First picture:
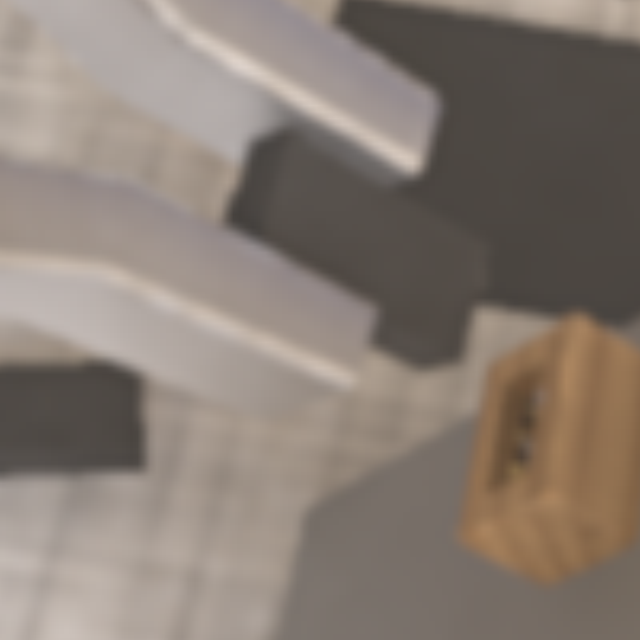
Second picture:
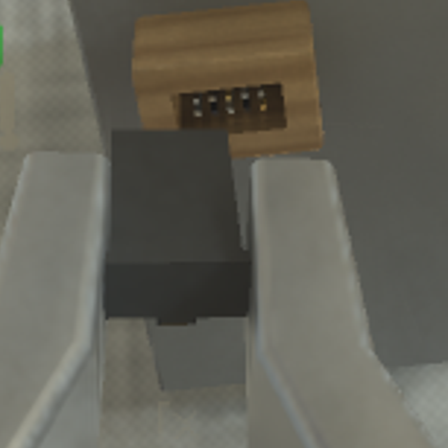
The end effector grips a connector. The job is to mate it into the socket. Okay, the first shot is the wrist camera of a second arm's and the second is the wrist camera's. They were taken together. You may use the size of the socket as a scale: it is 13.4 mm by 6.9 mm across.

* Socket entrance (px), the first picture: (515, 426)
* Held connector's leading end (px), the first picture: (457, 310)
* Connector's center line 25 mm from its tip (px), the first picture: (262, 203)
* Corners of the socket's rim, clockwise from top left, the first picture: (504, 382), (546, 358), (527, 472), (485, 495)
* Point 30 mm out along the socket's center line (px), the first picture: (272, 297)
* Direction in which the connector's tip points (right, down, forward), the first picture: [0.71, 0.42, 0.56]
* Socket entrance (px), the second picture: (229, 111)
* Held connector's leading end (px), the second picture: (168, 152)
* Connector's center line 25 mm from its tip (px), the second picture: (177, 283)
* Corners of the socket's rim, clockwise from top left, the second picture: (170, 94), (281, 82), (287, 128), (179, 139)
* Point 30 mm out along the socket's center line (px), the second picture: (232, 278)
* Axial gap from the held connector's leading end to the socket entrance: 11.4 mm
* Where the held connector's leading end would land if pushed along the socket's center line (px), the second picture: (171, 94)
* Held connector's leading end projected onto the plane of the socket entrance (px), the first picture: (546, 359)

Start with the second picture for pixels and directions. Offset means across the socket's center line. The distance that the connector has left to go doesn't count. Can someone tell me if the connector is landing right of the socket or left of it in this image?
It's landing left of it.

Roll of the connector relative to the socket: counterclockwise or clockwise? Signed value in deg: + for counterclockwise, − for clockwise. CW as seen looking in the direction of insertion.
-10

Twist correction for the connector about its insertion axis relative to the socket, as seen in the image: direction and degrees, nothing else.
counterclockwise 10°

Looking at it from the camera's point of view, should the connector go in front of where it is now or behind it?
behind

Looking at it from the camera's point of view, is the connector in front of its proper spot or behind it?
front

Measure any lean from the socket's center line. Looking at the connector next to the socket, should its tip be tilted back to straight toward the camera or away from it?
Its tip should be tilted back toward the camera.

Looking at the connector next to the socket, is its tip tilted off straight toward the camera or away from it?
Its tip is tilted off away from the camera.

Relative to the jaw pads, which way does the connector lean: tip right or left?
Left

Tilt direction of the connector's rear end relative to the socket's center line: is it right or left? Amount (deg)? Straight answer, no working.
Right, 3°
